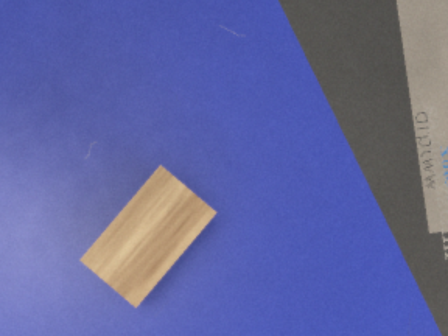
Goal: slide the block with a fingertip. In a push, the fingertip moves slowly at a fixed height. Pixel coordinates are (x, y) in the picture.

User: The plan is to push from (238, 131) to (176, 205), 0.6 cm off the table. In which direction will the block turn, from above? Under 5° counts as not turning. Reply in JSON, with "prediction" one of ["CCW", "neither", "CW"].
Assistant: {"prediction": "neither"}
